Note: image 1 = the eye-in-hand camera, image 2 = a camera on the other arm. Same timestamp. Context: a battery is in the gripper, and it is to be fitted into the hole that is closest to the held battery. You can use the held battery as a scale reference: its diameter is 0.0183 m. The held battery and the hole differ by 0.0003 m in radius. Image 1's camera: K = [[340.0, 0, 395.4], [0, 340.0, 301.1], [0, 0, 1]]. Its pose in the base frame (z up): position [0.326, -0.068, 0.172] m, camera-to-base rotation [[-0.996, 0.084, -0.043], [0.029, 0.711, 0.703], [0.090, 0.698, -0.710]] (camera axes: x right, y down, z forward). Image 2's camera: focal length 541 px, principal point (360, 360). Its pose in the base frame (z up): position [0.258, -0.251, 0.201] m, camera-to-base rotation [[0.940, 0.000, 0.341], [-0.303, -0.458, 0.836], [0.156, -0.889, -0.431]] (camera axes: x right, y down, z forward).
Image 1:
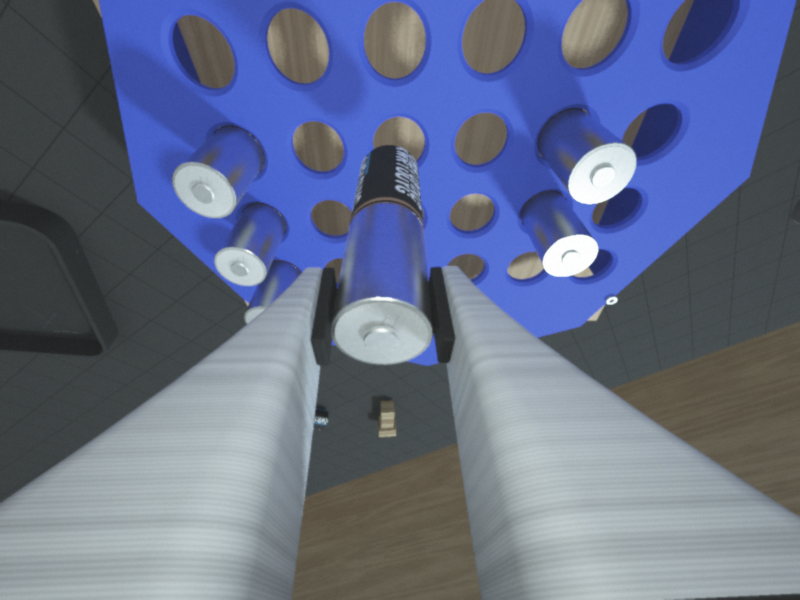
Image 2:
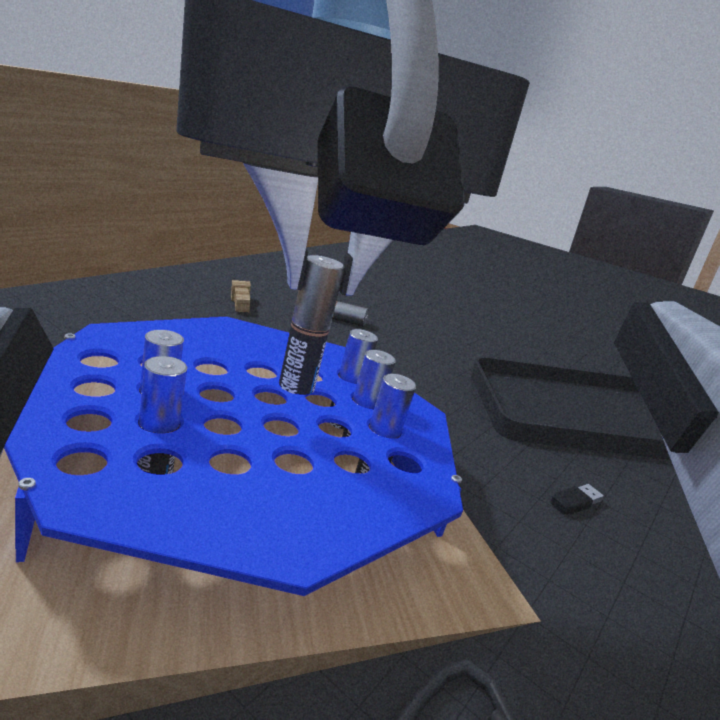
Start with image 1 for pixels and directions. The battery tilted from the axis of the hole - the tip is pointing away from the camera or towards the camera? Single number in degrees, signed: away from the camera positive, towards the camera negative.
0
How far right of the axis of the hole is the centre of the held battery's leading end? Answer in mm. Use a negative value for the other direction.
-2.9
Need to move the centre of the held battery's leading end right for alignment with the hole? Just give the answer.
Yes
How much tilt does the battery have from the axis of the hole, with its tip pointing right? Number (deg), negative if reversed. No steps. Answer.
0
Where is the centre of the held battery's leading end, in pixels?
(389, 174)
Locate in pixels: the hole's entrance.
(398, 146)
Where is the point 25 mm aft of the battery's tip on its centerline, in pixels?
(387, 216)
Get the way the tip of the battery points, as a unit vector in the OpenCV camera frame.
[0.01, -0.70, 0.71]
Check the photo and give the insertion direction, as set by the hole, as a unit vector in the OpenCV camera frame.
[0.01, -0.70, 0.71]
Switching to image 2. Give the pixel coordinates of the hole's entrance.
(282, 424)
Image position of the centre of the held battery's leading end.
(296, 386)
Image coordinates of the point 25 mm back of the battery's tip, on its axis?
(307, 341)
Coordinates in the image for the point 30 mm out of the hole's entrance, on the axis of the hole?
(293, 372)
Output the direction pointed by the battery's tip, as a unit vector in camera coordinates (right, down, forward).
[-0.25, 0.89, 0.39]
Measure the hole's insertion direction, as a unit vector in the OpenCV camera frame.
[-0.25, 0.89, 0.39]
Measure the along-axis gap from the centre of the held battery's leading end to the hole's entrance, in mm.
22.7
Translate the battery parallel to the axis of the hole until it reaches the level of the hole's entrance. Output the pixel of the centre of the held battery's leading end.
(287, 424)
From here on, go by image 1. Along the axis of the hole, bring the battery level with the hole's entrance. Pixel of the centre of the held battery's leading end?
(390, 146)
